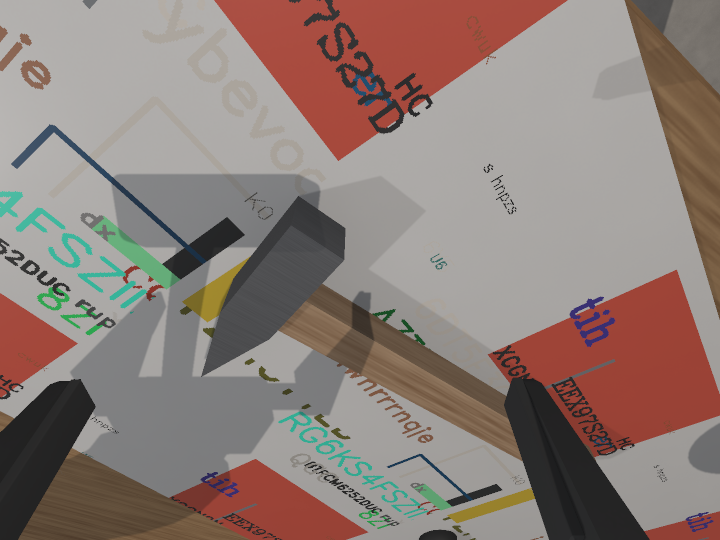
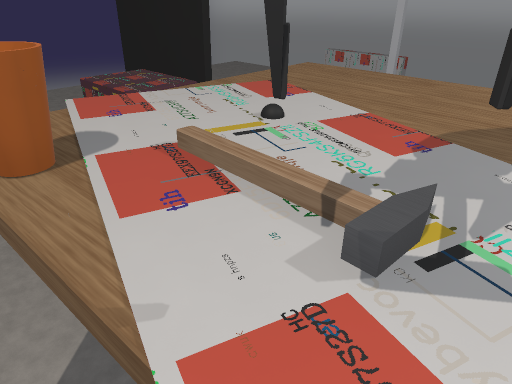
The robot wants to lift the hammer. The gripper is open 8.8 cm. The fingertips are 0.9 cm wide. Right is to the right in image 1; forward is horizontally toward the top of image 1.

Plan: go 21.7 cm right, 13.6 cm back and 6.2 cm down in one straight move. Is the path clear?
No
